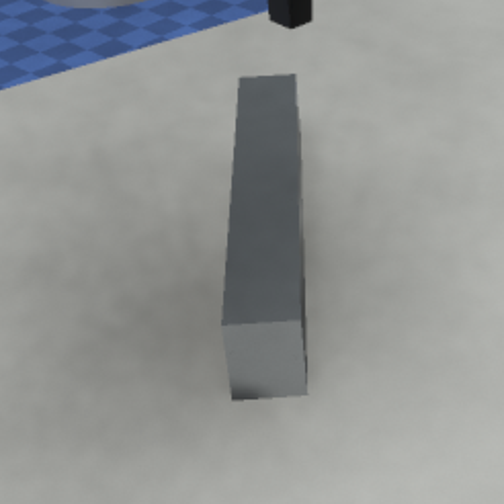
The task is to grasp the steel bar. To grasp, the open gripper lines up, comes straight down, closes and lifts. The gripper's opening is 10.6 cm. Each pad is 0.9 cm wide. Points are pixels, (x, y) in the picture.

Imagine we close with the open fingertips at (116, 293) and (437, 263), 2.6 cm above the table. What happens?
It swings in the fingers, since they grip too far from its center of mass.
